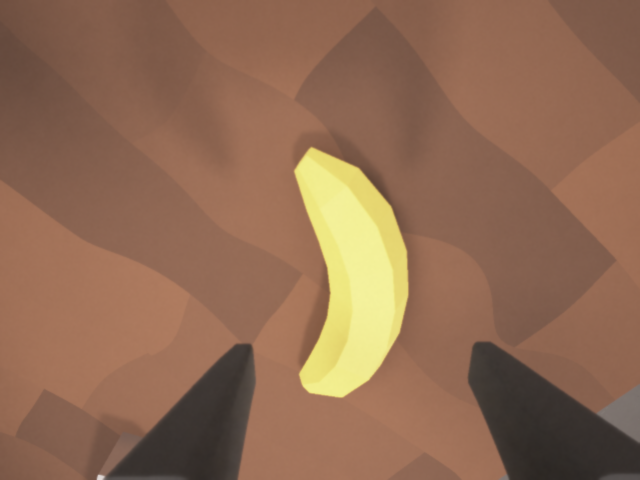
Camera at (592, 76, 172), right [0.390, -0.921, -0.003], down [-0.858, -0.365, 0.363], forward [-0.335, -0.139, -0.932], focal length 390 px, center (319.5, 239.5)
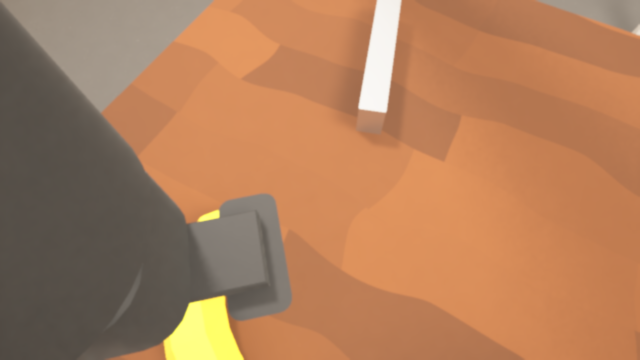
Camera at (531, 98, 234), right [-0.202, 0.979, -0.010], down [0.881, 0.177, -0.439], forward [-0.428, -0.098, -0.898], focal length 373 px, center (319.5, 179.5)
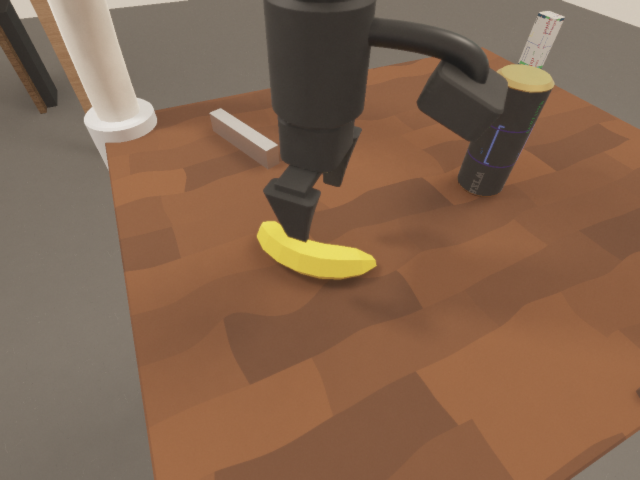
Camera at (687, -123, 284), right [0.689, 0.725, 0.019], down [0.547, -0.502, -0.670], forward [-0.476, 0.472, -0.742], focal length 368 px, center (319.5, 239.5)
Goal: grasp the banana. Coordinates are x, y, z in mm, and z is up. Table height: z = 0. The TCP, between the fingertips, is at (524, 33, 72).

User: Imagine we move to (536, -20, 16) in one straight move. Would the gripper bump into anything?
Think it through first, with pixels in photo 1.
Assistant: Path of the gripper's tip: (362, 362) to (466, 298)
Height above the table: 72 mm to 16 mm
After 59 mm, a finger hits the banana at (359, 310).
Answer: Yes

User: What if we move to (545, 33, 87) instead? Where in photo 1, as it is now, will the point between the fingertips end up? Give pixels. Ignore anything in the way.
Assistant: (403, 339)

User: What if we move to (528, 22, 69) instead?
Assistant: (398, 357)

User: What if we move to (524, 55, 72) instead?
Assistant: (297, 339)

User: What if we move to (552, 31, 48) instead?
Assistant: (395, 258)

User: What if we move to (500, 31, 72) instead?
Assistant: (338, 418)

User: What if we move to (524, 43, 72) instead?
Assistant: (333, 352)

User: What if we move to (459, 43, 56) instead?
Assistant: (267, 449)
